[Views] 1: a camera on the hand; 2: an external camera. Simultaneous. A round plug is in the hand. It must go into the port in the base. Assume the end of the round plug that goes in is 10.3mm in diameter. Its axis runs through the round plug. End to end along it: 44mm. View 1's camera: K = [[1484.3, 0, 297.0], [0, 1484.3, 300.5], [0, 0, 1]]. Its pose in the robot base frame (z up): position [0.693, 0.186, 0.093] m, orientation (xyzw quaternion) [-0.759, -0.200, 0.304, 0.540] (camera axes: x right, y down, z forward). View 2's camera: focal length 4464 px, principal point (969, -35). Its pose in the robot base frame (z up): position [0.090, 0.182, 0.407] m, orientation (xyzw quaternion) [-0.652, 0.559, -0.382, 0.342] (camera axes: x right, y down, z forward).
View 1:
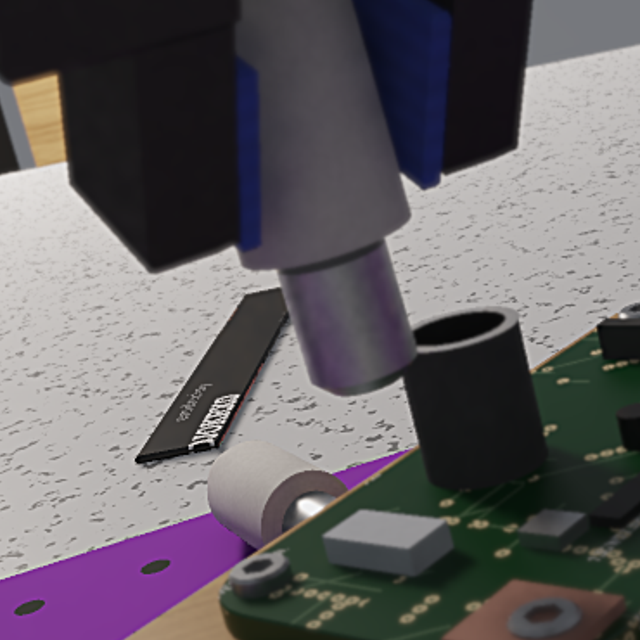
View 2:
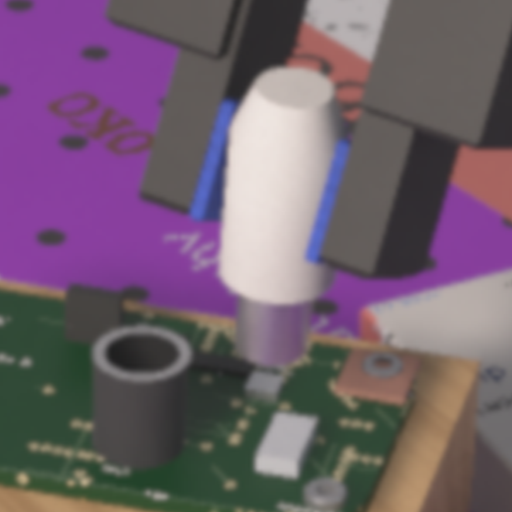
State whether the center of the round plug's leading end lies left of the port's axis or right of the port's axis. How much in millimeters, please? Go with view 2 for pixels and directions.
Right, 17.7 mm

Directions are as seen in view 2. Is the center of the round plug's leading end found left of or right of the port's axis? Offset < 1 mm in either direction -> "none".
Right

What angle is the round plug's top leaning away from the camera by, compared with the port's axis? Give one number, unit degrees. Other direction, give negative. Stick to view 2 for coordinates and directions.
-1.5

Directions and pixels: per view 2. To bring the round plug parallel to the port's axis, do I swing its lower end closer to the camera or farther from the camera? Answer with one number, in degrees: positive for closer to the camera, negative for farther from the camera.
1.5

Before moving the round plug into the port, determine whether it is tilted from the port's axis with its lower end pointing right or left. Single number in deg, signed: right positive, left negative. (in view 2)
-1.9

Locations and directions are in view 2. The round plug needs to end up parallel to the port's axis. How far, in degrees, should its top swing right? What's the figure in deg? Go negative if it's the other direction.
-1.9
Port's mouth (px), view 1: (455, 328)
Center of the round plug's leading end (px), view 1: (368, 380)
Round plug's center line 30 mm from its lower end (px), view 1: (274, 67)
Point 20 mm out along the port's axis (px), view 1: (410, 139)
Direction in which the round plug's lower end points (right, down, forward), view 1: [0.28, 0.93, 0.25]
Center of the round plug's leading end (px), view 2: (270, 352)
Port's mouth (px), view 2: (142, 353)
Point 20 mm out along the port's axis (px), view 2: (145, 232)
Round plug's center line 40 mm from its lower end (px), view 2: (292, 111)
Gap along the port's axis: 1.5 mm
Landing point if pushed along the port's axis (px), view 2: (270, 361)
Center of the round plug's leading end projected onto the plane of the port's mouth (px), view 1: (371, 395)

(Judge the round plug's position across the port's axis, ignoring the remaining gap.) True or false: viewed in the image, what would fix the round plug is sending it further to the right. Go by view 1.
True

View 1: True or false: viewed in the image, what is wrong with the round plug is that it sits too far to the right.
False
